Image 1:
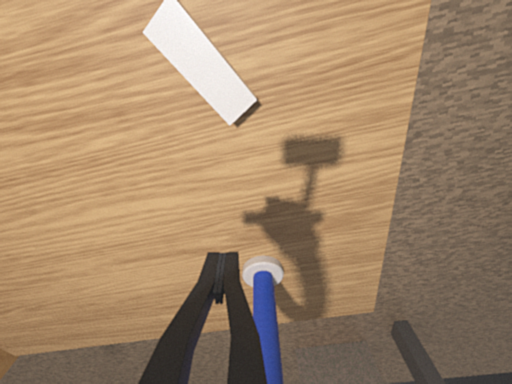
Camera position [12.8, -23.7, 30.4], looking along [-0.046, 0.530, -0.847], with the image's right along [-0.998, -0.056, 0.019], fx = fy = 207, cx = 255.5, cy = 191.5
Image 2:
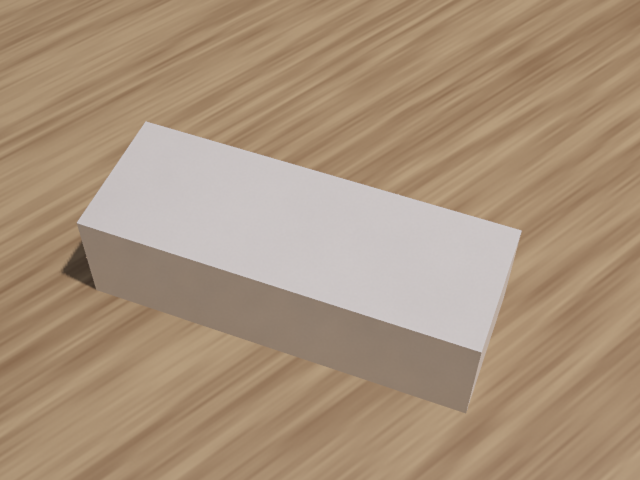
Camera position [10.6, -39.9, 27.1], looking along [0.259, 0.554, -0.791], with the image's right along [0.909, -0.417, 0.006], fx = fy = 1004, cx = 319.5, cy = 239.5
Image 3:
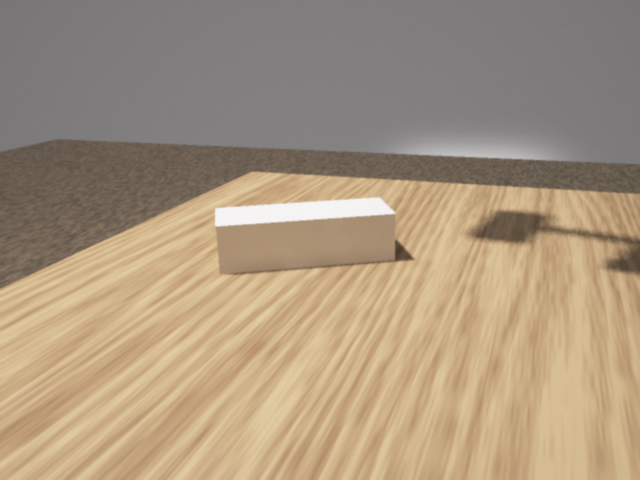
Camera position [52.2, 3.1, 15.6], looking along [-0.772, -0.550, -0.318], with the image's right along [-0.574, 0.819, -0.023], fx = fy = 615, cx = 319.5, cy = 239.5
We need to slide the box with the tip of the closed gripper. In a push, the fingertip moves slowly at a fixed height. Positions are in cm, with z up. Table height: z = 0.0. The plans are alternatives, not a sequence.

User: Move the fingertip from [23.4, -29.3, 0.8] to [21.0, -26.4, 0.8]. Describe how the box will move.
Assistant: It slides along with almost no turn.

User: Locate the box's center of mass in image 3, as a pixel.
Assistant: [303, 233]

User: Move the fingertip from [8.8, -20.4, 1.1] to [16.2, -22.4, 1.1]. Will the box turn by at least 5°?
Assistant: Yes

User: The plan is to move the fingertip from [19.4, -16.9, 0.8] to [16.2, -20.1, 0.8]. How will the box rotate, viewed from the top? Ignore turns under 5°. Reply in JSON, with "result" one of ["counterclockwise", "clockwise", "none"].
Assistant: {"result": "counterclockwise"}

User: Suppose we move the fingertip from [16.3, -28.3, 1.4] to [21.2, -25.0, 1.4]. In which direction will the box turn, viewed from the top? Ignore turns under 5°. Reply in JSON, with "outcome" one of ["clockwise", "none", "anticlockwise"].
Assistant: {"outcome": "anticlockwise"}

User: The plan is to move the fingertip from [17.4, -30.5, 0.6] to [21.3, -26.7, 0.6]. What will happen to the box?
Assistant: It slides, and turns counterclockwise by about 20° (seen from above).

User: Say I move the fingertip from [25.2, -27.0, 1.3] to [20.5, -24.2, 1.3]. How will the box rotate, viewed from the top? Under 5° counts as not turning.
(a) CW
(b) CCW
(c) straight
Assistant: c

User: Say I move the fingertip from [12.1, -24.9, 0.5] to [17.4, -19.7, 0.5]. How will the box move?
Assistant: It slides, and turns clockwise by about 40° (seen from above).

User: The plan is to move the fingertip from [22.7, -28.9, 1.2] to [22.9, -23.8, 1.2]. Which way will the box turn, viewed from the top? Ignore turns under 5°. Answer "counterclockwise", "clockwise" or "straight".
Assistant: counterclockwise

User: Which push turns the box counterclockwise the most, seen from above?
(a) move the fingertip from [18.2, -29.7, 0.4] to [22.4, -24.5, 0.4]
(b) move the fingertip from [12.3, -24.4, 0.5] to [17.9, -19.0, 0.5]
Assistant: (a)

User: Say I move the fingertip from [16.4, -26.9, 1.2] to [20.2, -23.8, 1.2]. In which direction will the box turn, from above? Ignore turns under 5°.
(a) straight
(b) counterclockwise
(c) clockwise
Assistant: b
